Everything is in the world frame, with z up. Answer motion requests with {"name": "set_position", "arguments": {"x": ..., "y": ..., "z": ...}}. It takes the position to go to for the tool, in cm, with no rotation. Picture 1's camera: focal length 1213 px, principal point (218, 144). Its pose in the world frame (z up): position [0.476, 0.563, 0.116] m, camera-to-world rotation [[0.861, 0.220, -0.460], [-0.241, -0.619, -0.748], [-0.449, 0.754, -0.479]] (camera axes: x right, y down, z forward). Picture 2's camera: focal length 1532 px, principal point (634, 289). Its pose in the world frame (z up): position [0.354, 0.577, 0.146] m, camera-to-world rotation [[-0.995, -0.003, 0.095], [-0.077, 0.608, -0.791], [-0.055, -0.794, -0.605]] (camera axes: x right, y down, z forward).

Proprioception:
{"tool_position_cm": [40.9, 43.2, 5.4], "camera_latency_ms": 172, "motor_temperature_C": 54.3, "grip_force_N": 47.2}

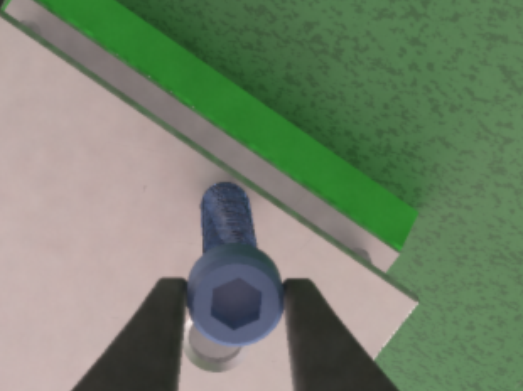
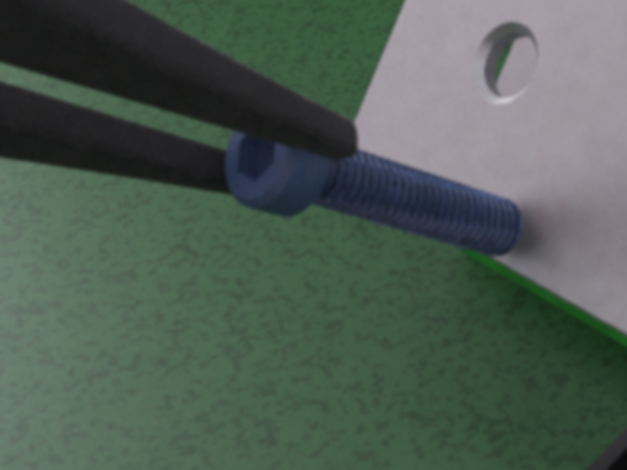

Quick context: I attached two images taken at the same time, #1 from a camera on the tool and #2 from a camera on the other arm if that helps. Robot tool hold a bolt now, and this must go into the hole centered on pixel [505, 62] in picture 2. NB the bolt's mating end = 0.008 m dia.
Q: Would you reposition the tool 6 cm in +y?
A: {"name": "set_position", "arguments": {"x": 40.9, "y": 49.2, "z": 5.4}}
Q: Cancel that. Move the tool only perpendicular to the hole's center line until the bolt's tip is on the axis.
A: {"name": "set_position", "arguments": {"x": 41.0, "y": 41.4, "z": 6.9}}
